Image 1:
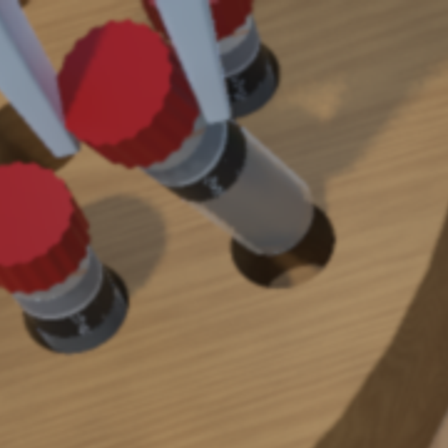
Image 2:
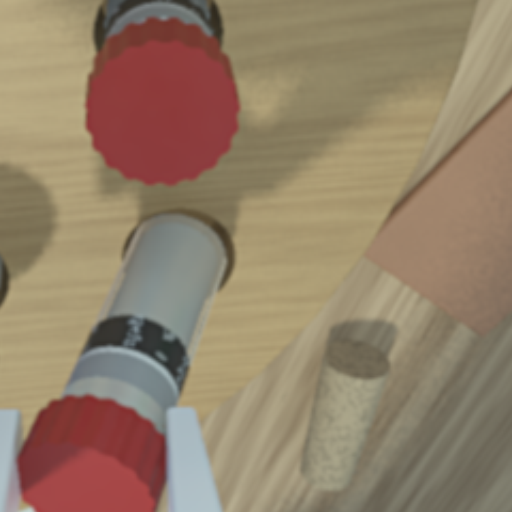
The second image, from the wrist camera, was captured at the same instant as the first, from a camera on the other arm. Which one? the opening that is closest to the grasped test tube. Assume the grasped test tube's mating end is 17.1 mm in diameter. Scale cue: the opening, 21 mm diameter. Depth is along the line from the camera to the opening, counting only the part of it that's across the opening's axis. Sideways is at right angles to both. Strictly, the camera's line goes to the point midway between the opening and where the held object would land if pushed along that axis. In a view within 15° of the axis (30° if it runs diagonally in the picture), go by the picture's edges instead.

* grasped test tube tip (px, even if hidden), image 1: (275, 214)
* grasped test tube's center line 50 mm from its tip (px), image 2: (96, 458)
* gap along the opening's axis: 4 mm
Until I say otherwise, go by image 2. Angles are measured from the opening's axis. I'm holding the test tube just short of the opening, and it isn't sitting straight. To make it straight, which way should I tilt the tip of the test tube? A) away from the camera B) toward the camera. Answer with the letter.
A
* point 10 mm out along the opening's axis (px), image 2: (180, 288)
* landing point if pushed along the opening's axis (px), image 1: (279, 225)
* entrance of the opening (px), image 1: (282, 242)
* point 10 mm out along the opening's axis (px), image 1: (271, 213)
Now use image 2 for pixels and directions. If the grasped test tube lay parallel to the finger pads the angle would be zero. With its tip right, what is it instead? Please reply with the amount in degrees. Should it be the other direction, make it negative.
16
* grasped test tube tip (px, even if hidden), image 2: (180, 249)
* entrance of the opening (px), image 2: (178, 258)
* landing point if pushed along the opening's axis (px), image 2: (179, 239)
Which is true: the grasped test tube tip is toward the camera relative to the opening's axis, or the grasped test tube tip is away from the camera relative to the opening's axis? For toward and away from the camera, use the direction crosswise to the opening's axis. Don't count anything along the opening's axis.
toward
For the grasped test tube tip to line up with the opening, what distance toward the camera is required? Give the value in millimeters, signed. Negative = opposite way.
-4
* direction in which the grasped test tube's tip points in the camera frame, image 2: [0.27, -0.67, 0.70]
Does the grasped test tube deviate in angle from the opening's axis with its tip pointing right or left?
right
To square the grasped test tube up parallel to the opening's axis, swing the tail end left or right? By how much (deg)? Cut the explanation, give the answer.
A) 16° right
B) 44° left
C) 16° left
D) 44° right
A
